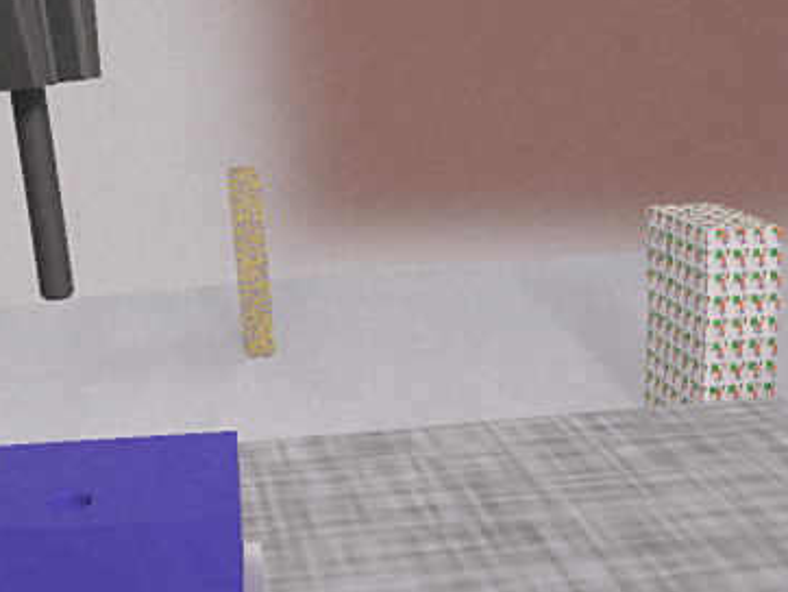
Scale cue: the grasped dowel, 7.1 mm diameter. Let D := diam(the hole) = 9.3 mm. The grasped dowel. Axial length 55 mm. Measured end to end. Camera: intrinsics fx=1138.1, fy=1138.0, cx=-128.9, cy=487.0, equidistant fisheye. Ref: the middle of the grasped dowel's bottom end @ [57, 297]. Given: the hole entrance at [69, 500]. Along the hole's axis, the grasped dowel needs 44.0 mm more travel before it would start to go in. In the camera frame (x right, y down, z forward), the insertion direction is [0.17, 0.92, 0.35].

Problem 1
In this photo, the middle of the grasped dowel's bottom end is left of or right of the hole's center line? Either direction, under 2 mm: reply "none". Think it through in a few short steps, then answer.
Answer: Leading end at [57, 297], hole at [69, 500]
Gap along the axis ≈ 44.0 mm
Pushed straight in, it lands at [82, 495]
Its miss has a component of 13.0 px right
Scale that way ≈ 4.61 px/mm
Offset = 13.0 / 4.61 = 2.8 mm
So: right
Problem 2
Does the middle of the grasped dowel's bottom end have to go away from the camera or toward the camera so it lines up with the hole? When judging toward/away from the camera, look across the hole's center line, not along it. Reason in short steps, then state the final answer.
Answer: Leading end at [57, 297], hole at [69, 500]
Gap along the axis ≈ 44.0 mm
Pushed straight in, it lands at [82, 495]
Its miss has a component of 3.4 px away from the camera
Scale that way ≈ 1.77 px/mm
Offset = 3.4 / 1.77 = 1.9 mm
So: toward
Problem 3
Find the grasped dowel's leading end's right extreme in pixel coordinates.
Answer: [70, 296]
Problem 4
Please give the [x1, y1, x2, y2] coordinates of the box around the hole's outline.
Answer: [48, 492, 91, 509]
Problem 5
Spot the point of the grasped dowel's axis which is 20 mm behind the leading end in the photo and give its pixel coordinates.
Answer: [44, 202]
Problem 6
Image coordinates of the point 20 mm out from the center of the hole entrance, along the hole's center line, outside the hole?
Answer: [59, 412]
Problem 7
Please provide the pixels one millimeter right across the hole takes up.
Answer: 4.6
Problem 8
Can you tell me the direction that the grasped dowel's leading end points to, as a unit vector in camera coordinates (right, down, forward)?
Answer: [0.17, 0.92, 0.35]
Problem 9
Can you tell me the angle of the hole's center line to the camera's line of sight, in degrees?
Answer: 67
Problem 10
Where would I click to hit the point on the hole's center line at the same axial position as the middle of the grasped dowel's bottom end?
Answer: [44, 301]
